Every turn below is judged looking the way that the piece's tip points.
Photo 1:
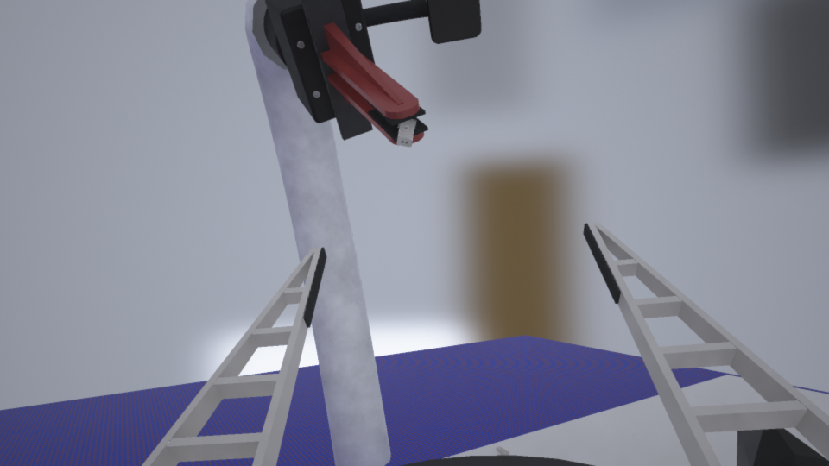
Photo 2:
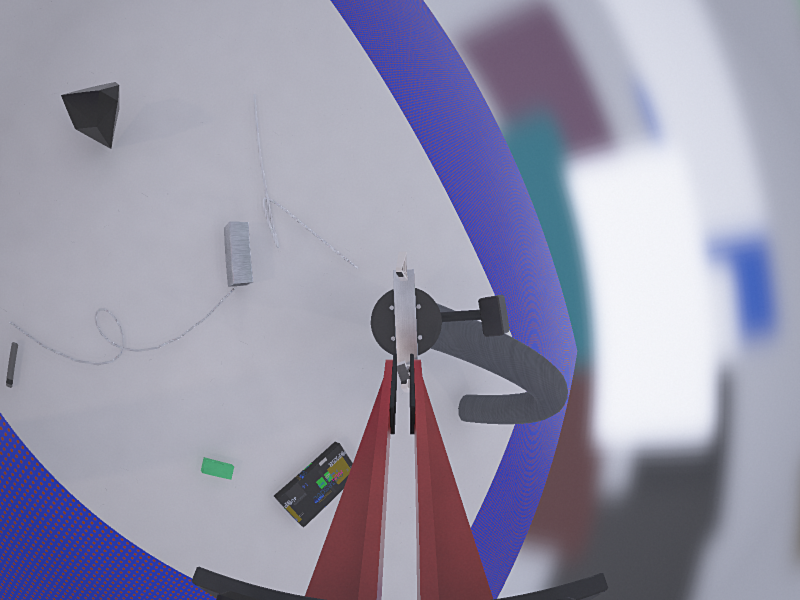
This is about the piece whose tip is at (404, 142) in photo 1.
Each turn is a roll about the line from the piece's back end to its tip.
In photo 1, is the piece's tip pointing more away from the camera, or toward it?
Toward
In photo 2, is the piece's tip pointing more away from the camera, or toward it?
Away
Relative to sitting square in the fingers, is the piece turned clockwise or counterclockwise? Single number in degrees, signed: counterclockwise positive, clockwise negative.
20
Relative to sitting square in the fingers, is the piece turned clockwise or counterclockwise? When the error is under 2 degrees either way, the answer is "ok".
Counterclockwise
